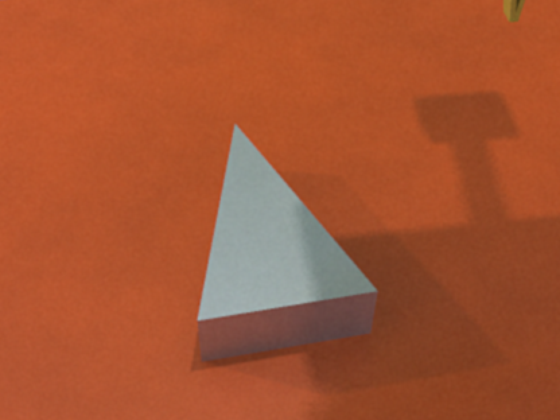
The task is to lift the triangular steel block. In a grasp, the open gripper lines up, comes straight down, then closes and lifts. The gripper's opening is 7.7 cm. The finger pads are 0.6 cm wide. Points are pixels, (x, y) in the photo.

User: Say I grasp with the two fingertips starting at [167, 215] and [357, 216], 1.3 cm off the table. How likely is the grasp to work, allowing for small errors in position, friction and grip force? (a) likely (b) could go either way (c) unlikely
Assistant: b
